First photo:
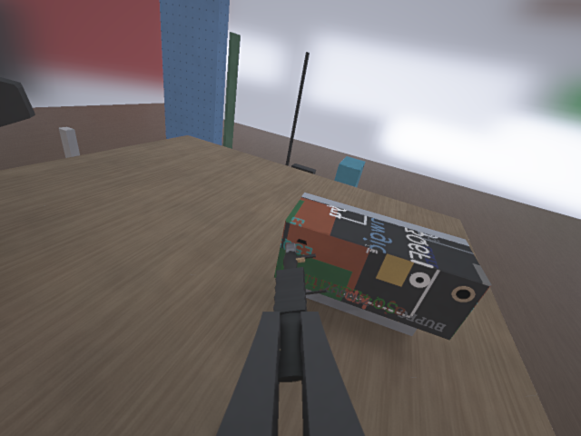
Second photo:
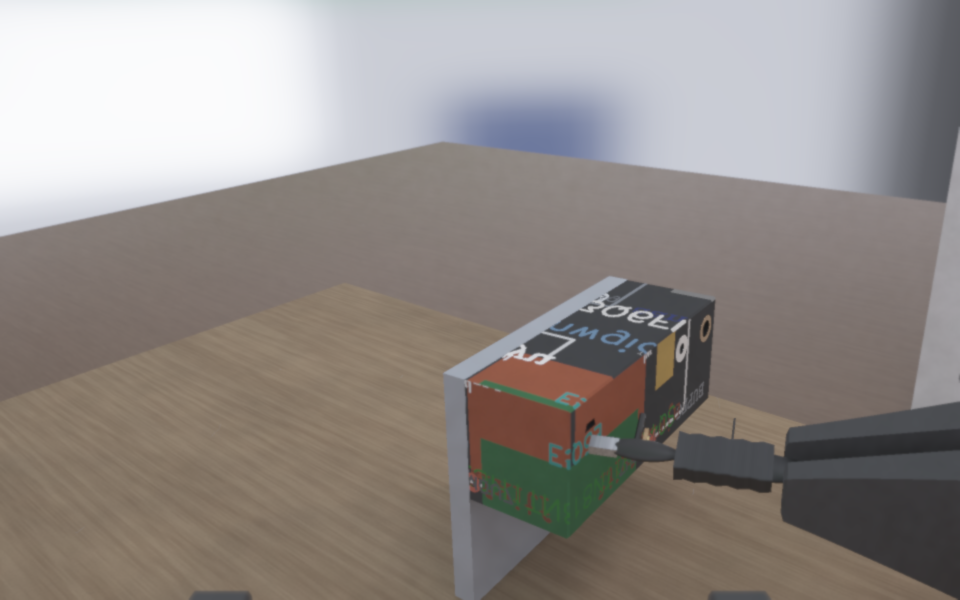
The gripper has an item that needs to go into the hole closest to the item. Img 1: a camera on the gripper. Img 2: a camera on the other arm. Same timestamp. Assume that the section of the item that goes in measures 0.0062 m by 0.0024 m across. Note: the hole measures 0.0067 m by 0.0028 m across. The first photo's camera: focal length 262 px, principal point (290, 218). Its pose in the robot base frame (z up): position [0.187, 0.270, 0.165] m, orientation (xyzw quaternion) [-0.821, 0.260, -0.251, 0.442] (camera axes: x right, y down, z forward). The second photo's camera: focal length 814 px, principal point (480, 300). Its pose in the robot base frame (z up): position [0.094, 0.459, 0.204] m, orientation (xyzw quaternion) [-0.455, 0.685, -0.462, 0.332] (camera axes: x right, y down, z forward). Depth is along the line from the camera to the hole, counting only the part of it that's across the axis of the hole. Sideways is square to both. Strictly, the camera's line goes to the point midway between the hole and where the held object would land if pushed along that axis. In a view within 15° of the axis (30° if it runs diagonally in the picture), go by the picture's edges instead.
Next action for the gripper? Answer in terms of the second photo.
Tilt the item's tail end 10° toward the bottom of the picture and 14° to the near side, pivoting on its tip. Twist it 20° clockwise, as seen from its tail end. Move the item 5.2 mm toward the top of the picture and 3.5 mm to the far side. Then guide it straight in.
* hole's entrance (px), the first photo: (302, 241)
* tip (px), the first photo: (290, 244)
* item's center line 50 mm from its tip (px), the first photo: (290, 312)
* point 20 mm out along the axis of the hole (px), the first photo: (292, 260)
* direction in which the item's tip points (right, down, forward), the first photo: [0.00, -0.48, 0.88]
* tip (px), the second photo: (590, 443)
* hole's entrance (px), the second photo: (590, 425)
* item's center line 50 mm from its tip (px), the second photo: (765, 467)
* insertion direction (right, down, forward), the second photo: [-0.80, -0.19, 0.57]
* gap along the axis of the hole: 3.3 mm
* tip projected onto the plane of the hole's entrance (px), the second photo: (580, 439)
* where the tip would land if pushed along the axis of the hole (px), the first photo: (292, 241)
